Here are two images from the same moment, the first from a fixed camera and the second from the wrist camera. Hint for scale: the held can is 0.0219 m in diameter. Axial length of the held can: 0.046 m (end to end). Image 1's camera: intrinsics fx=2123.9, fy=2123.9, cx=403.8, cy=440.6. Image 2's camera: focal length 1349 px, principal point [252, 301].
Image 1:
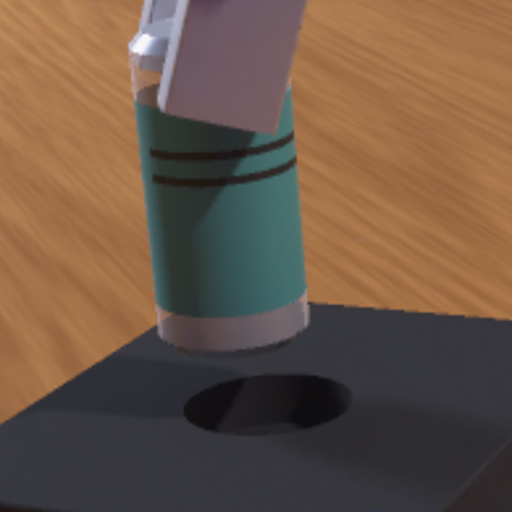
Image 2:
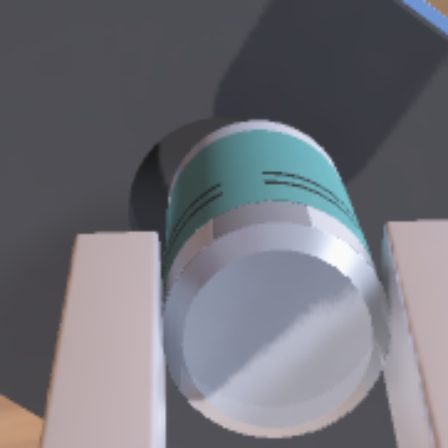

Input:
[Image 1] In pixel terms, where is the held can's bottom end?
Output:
[235, 337]
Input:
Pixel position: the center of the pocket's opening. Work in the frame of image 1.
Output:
[268, 403]
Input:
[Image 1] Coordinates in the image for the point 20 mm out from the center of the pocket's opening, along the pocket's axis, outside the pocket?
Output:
[257, 273]
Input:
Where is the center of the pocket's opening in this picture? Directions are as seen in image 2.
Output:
[222, 210]
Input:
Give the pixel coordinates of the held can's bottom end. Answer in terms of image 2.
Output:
[255, 203]
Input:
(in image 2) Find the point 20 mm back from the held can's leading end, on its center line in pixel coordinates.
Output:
[263, 253]
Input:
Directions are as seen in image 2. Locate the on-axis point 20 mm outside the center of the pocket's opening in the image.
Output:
[226, 258]
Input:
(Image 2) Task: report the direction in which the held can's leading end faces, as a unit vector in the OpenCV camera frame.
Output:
[-0.04, -0.35, 0.94]
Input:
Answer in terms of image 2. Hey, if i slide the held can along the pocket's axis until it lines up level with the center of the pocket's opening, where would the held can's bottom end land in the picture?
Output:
[252, 183]
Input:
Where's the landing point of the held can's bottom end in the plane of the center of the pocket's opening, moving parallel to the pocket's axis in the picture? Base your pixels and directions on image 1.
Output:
[240, 397]
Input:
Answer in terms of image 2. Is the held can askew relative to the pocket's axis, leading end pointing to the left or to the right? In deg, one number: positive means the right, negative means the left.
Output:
0.1
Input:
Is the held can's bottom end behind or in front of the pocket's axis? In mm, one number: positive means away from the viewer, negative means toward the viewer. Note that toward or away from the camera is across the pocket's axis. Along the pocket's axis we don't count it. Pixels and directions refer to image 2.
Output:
-3.1
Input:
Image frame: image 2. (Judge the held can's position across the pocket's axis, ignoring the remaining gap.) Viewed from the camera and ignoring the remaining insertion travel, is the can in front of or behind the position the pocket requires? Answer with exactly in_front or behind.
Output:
in_front
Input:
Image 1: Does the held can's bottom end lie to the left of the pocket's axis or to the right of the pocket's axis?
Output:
Left
